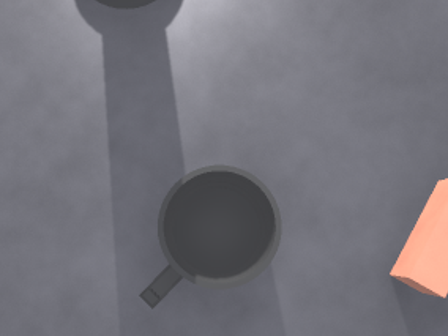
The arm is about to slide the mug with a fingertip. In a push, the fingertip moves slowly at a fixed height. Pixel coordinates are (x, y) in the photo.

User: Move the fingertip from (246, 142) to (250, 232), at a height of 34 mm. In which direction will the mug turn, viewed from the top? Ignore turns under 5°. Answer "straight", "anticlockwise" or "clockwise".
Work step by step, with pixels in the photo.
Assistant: In the photo, it goes mostly down.
The center of mass is at (211, 235).
The push's line passes right of the center of mass.
Pushing down, right of the center of mass, turns it clockwise.
Answer: clockwise
